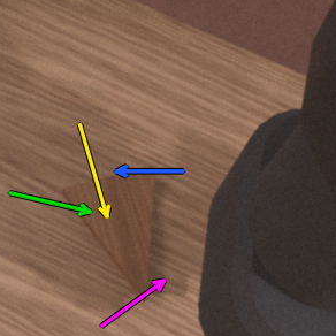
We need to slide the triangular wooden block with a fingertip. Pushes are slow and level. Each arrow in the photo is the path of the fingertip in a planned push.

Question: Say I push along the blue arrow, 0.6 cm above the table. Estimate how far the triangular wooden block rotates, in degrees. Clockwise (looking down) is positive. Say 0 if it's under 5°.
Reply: -39
